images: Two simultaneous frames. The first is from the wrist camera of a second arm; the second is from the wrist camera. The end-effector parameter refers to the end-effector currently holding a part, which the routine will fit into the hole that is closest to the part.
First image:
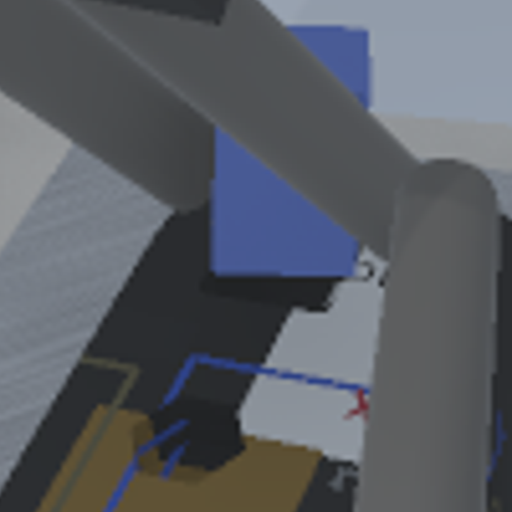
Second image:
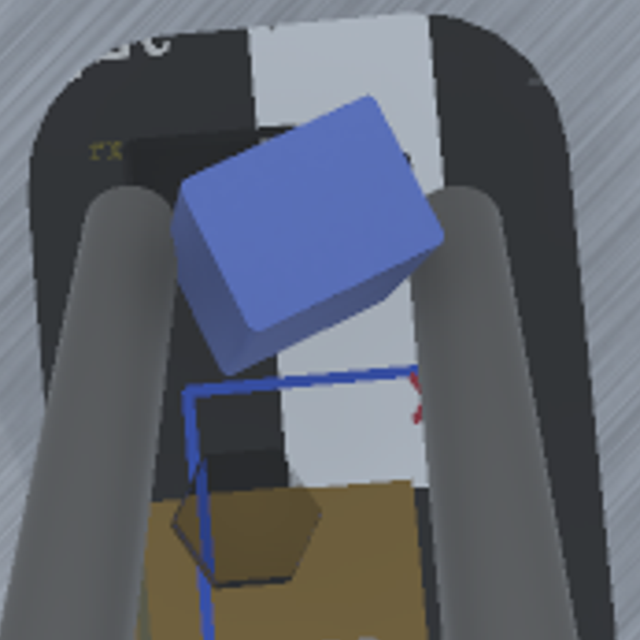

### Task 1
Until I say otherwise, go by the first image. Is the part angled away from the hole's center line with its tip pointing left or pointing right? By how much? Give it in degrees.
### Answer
10° left
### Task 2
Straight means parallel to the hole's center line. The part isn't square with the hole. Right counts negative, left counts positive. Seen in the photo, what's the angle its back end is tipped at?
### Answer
-10°
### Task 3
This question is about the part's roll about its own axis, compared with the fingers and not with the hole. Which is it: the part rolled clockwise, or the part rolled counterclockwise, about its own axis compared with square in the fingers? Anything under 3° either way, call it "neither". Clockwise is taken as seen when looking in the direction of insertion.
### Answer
counterclockwise
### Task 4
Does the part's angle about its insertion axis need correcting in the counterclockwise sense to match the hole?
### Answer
No.
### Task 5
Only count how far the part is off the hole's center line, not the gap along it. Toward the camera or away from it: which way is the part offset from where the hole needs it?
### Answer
Toward
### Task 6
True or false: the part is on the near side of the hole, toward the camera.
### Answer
True
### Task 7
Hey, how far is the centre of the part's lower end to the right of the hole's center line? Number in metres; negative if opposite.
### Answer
0.0007
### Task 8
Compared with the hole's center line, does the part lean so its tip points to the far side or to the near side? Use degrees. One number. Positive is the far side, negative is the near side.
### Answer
-1
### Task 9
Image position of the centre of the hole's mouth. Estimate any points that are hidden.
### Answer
[280, 266]
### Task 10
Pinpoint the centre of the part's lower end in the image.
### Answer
[283, 240]
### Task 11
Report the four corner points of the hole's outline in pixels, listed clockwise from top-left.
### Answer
[236, 219], [365, 240], [327, 314], [195, 291]
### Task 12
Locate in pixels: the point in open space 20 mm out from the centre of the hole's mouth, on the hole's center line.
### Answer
[255, 116]
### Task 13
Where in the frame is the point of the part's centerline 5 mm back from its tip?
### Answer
[285, 200]
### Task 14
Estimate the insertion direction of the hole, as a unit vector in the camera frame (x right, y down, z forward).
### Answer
[0.04, 0.73, 0.68]
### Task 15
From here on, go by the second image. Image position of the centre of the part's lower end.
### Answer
[277, 273]
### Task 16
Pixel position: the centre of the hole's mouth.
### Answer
[218, 202]
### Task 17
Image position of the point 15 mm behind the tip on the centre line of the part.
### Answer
[300, 233]
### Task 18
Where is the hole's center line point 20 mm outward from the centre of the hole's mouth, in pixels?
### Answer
[201, 170]
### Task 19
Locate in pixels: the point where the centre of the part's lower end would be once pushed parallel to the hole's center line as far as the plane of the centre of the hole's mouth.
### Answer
[280, 283]
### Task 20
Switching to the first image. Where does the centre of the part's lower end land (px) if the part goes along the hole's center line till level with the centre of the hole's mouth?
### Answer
[296, 317]
